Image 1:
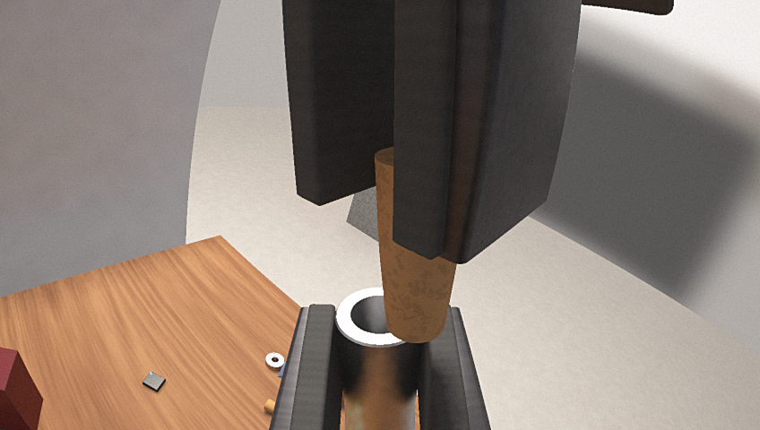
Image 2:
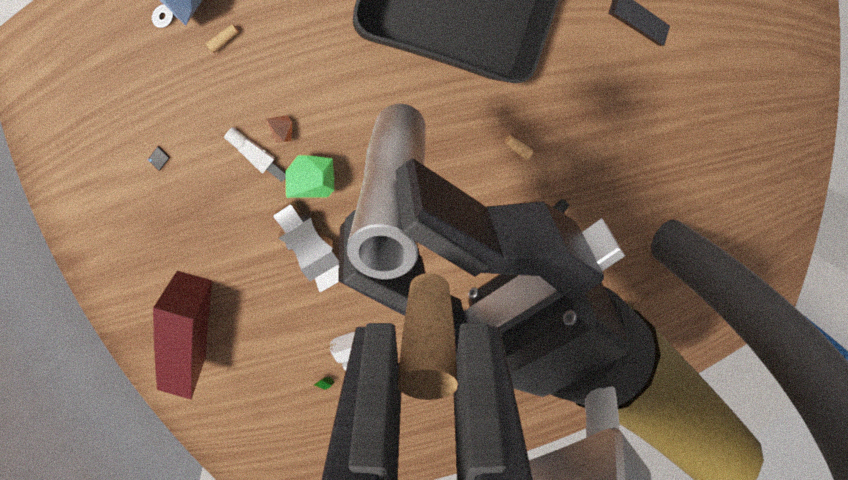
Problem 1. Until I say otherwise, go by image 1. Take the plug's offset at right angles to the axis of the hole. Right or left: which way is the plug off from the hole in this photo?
It's off to the right.

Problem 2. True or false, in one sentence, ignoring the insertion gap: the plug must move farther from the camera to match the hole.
True, it must move farther from the camera.

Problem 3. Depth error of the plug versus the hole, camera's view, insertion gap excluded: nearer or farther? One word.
nearer

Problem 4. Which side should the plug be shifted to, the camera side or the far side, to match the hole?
The far side, 10.6 mm.
